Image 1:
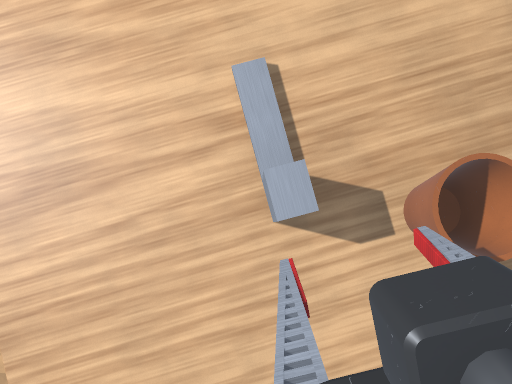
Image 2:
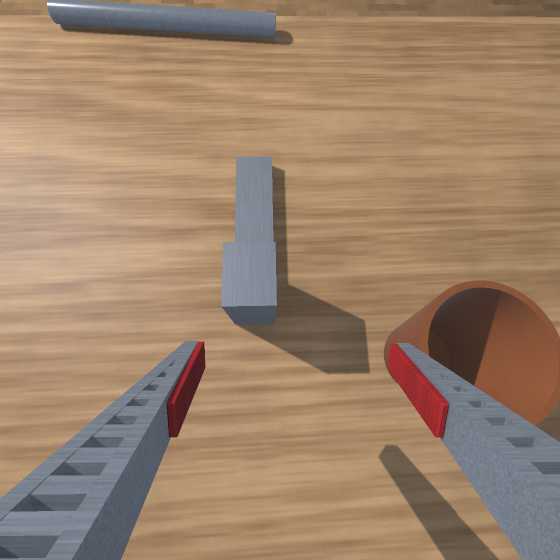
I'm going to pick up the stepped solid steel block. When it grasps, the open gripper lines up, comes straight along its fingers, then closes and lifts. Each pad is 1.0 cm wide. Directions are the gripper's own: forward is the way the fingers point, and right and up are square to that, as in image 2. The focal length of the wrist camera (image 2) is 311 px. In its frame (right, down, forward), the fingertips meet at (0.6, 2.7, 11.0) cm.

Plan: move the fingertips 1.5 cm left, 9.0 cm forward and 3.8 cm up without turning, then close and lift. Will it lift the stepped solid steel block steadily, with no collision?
No
